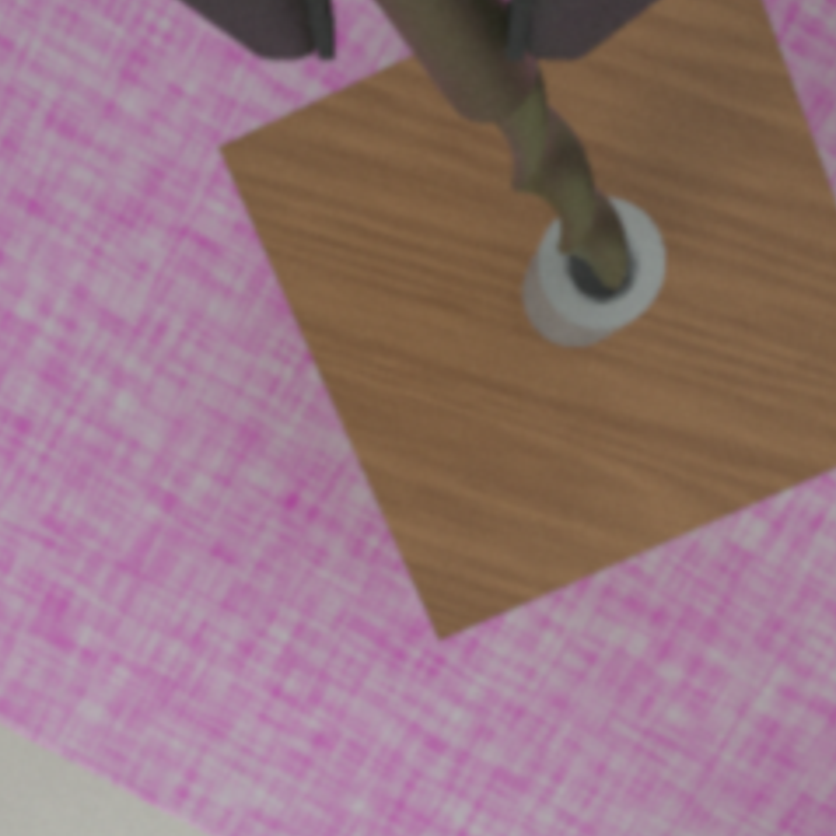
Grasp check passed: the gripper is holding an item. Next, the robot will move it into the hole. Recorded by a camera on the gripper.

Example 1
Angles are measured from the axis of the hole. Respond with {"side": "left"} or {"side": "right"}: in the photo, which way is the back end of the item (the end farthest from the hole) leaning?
{"side": "left"}

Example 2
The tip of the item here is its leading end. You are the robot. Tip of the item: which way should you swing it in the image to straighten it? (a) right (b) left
b

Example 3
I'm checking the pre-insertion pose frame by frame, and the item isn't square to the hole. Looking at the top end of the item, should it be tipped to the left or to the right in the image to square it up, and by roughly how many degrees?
To the right, about 19°

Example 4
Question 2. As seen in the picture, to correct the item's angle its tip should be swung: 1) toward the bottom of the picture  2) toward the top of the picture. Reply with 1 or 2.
2

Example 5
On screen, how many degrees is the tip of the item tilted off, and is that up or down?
9°, down
